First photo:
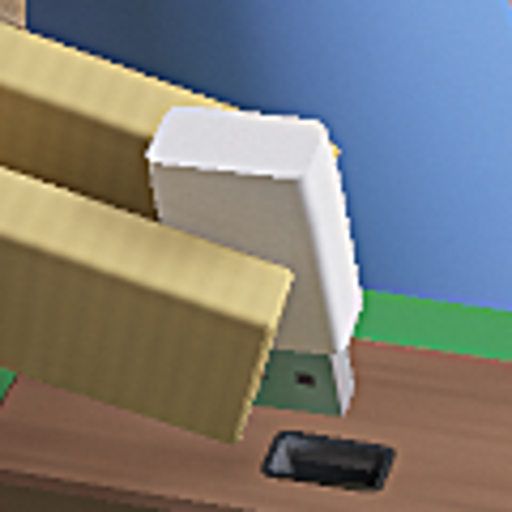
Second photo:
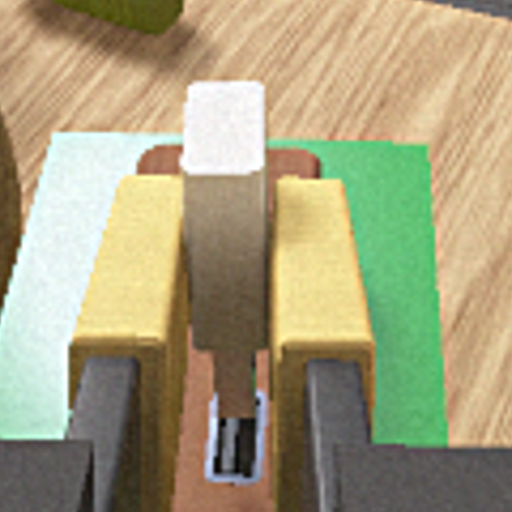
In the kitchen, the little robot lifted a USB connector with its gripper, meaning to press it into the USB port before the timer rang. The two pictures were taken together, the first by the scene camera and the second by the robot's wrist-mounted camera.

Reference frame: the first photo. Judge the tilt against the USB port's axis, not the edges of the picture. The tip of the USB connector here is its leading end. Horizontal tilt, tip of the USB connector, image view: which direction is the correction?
Right

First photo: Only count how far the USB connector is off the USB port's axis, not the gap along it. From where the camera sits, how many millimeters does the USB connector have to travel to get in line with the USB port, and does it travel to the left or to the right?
1.6 mm, to the right

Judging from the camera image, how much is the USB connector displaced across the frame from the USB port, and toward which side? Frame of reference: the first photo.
1.6 mm toward the left
